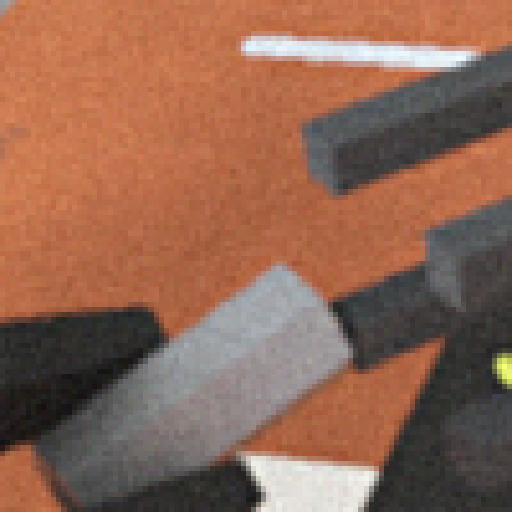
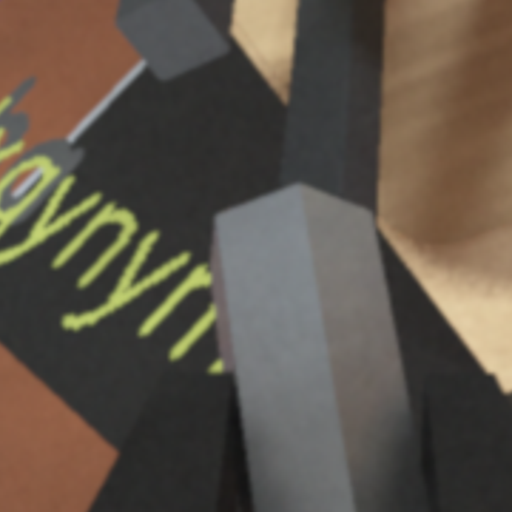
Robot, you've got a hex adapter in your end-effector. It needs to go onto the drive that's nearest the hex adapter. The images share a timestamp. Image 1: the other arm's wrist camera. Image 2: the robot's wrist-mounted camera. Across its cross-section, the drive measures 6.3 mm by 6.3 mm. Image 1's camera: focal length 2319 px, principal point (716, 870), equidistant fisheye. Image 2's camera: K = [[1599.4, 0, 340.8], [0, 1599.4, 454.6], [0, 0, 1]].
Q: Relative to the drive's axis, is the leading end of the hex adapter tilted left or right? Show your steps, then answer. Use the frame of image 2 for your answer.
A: Leading end at (288, 239)
20 mm back along its center line: (322, 447)
If it were straight, that would be at (272, 431)
The difference has a component of 51.1 px right
At about 13.32 px/mm, that's 51.1 / 13.32 = 3.8 mm
Its tail end leans asin(3.8 / 20) = 11° that way, so its leading end points left
Final answer: Left
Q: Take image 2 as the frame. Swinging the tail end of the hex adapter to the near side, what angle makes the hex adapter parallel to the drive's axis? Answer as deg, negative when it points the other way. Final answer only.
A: 6
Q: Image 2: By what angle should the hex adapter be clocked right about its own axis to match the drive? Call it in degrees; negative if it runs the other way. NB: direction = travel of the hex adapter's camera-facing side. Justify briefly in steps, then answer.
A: Across its leading end, its midline runs from (214, 267) to (365, 210)
Matched to the drive, that would run from (219, 272) to (361, 204)
So it's rolled about 7° right
Final answer: -7
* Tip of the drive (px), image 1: (344, 337)
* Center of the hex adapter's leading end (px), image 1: (315, 318)
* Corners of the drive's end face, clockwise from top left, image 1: (326, 300), (355, 328), (362, 375), (333, 346)
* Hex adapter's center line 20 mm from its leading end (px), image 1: (165, 428)
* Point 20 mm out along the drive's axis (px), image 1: (177, 411)
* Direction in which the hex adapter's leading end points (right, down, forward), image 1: [0.73, -0.63, 0.26]
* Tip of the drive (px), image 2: (326, 231)
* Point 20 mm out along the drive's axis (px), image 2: (314, 419)
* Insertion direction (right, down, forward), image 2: [0.04, -0.80, 0.60]
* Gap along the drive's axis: 2.0 mm
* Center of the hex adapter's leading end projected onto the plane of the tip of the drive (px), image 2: (290, 221)
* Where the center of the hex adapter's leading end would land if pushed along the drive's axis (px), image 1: (332, 310)
